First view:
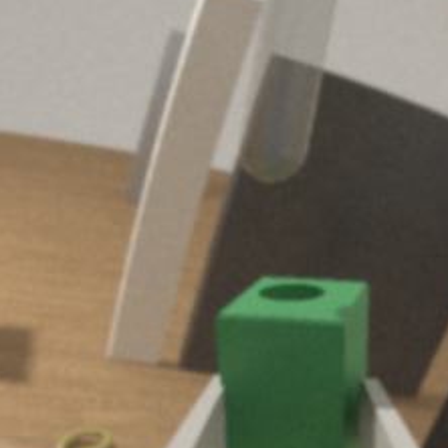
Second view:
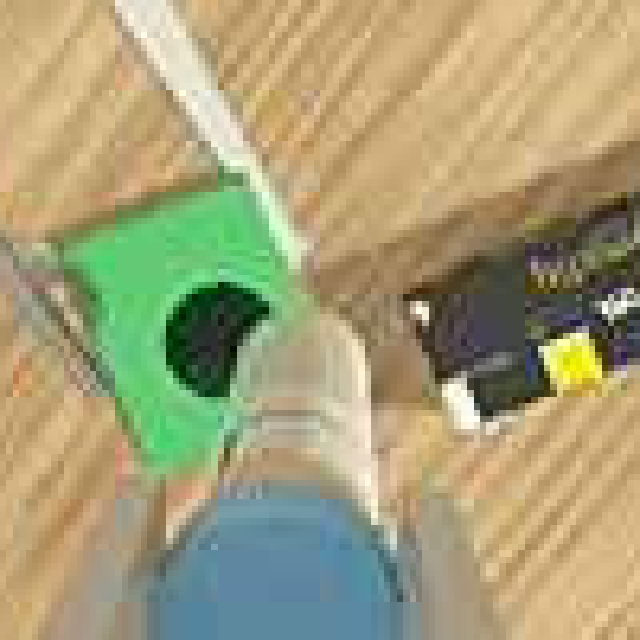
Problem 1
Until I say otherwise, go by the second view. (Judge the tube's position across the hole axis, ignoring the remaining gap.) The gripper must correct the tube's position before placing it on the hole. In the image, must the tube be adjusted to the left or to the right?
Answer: To the left
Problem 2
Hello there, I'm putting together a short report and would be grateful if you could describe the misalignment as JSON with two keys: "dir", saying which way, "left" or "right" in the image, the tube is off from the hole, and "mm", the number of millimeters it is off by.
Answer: {"dir": "right", "mm": 7}
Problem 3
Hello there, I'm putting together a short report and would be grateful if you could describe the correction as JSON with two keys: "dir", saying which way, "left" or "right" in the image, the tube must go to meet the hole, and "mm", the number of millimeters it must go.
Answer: {"dir": "left", "mm": 7}
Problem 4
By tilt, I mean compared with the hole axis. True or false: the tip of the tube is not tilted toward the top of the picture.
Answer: False
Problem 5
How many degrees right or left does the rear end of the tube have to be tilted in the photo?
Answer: 10° right.
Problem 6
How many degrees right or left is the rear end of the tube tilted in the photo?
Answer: 10° left.
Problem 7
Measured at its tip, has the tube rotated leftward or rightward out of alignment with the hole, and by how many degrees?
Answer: Rightward, 10°
